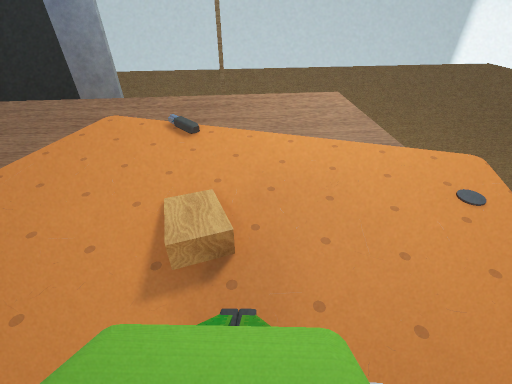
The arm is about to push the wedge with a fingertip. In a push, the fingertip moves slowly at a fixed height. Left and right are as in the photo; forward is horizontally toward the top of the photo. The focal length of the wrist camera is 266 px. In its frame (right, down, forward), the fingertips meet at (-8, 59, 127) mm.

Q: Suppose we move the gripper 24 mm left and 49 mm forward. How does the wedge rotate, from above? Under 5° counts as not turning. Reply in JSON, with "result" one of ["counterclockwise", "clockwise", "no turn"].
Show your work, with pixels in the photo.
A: The push goes from (238, 316) to (204, 240).
In the photo, it goes mostly up.
The center of mass is at (196, 224).
The push's line passes through the center of mass.
Pushing up, through the center of mass, slides it with almost no turn.
Answer: {"result": "no turn"}
